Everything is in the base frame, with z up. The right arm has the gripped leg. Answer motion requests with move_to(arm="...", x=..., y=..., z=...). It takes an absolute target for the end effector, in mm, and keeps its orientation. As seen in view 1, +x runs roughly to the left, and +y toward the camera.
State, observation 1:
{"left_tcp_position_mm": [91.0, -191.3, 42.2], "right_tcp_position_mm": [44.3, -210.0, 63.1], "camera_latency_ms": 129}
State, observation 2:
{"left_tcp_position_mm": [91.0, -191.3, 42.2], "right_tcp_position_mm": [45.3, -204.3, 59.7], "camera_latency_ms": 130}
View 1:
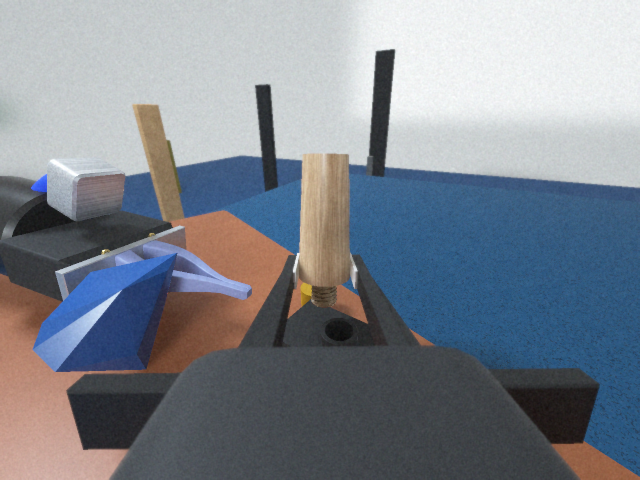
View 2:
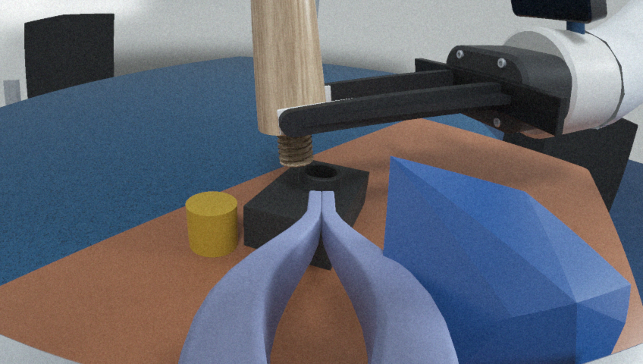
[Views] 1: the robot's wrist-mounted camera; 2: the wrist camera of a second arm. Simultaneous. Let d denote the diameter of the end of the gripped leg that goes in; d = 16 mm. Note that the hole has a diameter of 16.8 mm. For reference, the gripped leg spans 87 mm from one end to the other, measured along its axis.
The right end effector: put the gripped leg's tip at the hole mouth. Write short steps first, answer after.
Now at [45.3, -204.3, 59.7]
Move by [-9.7, 14.4, -9.1]
x: 45.3 - 9.7 = 35.6
y: -204.3 + 14.4 = -189.9
z: 59.7 - 9.1 = 50.6
Final answer: move_to(arm="right", x=35.6, y=-189.9, z=50.6)
